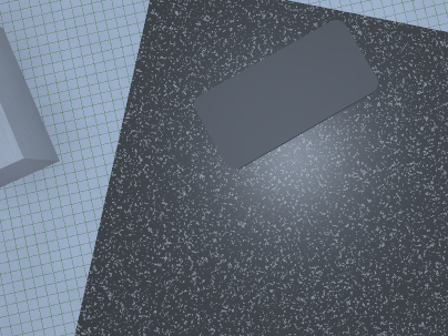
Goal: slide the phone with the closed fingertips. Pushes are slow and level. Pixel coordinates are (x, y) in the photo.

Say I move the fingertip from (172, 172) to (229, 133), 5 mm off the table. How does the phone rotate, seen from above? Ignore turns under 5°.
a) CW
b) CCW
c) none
c
